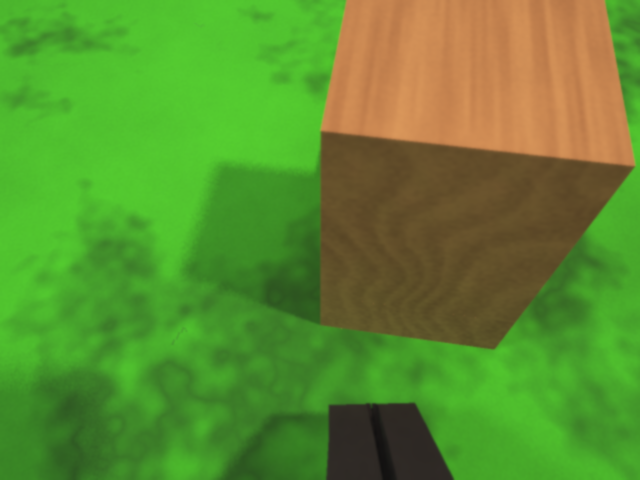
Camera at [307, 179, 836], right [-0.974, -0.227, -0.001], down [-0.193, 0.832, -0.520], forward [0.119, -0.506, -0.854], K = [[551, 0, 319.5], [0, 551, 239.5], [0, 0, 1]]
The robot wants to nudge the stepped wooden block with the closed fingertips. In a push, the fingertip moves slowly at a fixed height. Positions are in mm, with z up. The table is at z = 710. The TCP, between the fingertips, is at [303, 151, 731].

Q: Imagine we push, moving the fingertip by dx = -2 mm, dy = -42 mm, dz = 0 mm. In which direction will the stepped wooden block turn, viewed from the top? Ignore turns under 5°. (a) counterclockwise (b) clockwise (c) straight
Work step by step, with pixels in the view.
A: The push goes from [370, 412] to [415, 228].
In the view, it goes mostly up.
The center of mass is at [431, 157]. Projected to the push's height, it's at [428, 171].
The push's line passes through the center of mass.
Pushing up, through the center of mass, slides it with almost no turn.
Answer: c
